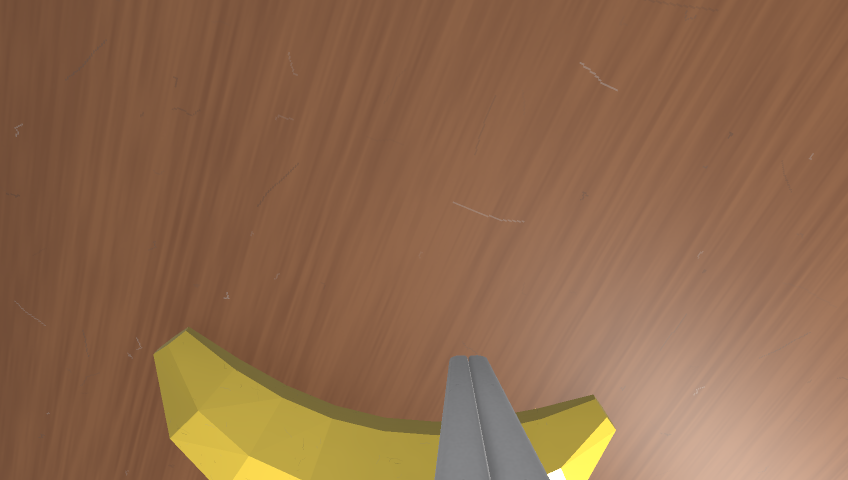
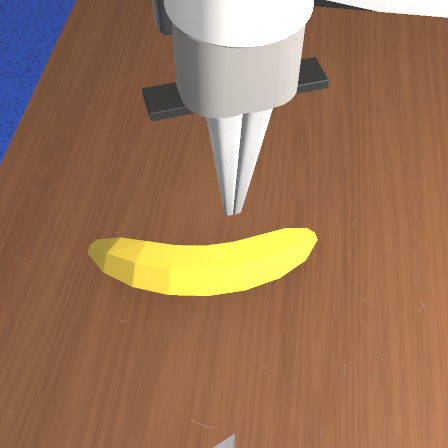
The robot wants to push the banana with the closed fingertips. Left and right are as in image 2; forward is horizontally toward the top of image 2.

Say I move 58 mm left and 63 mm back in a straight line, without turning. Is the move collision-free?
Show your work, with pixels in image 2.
Path of the gripper's tip: (232, 212) to (135, 294)
Height above the table: 14 mm to 14 mm
After 35 mm, a finger hits the banana at (188, 247).
Answer: No
